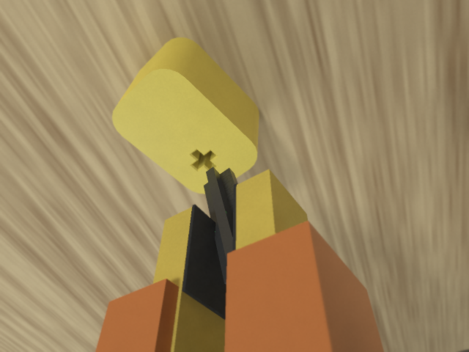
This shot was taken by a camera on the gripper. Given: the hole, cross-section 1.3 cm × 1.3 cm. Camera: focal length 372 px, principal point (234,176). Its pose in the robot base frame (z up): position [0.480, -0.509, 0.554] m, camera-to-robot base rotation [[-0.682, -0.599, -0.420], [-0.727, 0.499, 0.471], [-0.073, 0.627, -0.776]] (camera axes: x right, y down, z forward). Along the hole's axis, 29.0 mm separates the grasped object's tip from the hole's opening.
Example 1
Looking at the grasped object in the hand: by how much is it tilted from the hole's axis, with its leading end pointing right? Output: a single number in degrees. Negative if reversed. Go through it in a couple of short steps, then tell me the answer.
Leading end at (218,178)
20 mm back along its center line: (227,210)
If it were straight, that would be at (212,214)
The difference has a component of 13.4 px right
At about 2.83 px/mm, that's 13.4 / 2.83 = 4.7 mm
Its back end leans asin(4.7 / 20) = 14° that way, so its leading end points left
Answer: -14

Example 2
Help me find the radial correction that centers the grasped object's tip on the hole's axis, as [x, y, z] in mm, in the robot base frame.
[-2.5, 16.8, 0.0]

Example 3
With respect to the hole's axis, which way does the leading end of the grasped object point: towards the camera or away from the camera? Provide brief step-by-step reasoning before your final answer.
Leading end at (218,178)
20 mm back along its center line: (227,210)
If it were straight, that would be at (212,214)
The difference has a component of 5.6 px towards the camera
At about 2.02 px/mm, that's 5.6 / 2.02 = 2.8 mm
Its back end leans asin(2.8 / 20) = 8° that way, so its leading end points away from the camera
Answer: away

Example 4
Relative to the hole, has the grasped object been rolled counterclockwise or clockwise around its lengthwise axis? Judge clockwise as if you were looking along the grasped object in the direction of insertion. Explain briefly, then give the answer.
Across its leading end, its midline runs from (207,186) to (230,170)
Matched to the hole, that would run from (208,188) to (229,169)
So it's rolled about 9° clockwise
Answer: clockwise

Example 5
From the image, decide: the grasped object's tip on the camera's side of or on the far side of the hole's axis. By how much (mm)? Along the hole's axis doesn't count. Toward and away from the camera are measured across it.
15.1 mm to the camera's side

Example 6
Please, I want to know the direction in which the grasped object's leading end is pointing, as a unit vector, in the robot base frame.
[0.11, 0.25, -0.96]

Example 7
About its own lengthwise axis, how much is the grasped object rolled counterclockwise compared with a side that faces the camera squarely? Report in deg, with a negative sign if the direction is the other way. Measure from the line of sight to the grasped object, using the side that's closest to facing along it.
23
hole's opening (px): (203,160)
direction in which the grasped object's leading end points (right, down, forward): [-0.19, -0.54, 0.82]
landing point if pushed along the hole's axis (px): (225,138)
